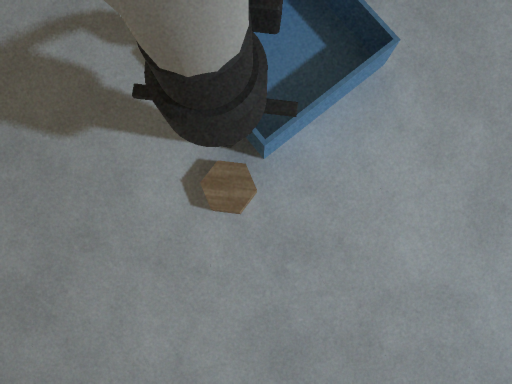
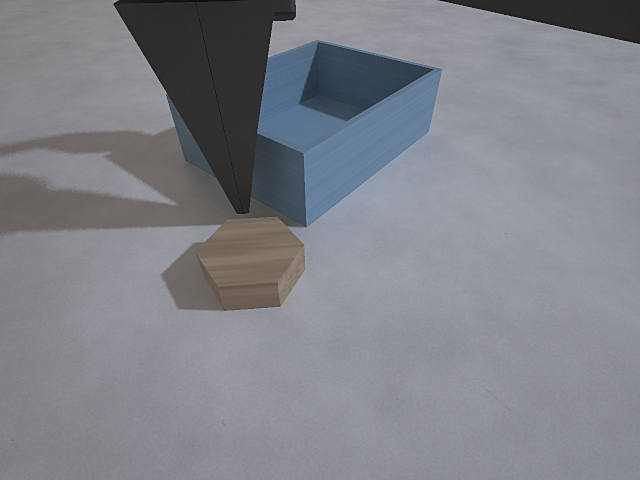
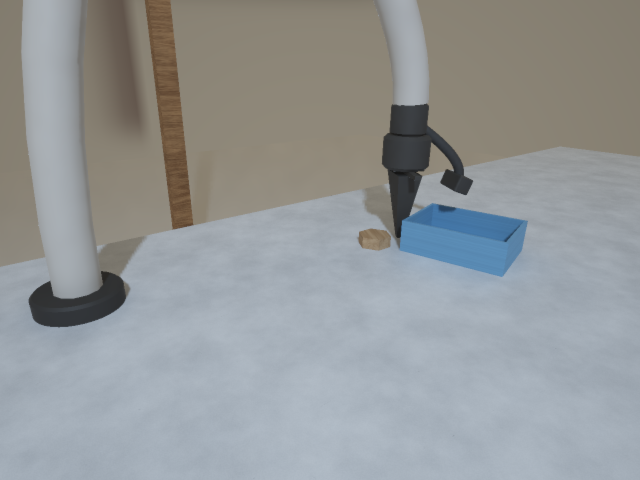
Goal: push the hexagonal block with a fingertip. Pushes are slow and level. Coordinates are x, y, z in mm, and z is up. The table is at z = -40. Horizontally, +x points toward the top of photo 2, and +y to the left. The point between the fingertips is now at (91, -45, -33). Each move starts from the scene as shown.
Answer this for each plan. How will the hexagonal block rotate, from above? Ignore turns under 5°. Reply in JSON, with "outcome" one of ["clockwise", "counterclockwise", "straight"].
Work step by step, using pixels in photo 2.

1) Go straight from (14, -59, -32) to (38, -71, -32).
Center of mass: (252, 260)
Path: (248, 330) to (283, 284)
Looking along the push, its line passes 20 mm right of the center of mass.
Pushing on the right turns it counterclockwise.
Answer: {"outcome": "counterclockwise"}

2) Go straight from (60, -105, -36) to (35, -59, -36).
Center of mass: (252, 260)
Path: (358, 254) to (256, 294)
Looking along the push, its line passes 16 mm left of the center of mass.
Pushing on the left turns it clockwise.
Answer: {"outcome": "clockwise"}
